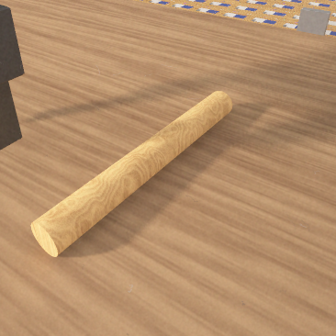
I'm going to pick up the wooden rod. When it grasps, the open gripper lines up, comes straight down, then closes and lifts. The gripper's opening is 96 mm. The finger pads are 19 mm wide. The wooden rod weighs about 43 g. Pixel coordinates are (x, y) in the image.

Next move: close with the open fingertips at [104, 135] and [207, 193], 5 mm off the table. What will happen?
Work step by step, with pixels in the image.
Way in: clear.
The fingers overlap it by 17 mm from their tips.
Width at the pads: 22 mm
Once gripped, the pads press on it head-on.
Weight: about 43 g
Center of mass: [154, 154], 2 mm horizontally from the middle of where it's gripped
The pads can hold that.
Answer: It's held firmly, and lifts cleanly.
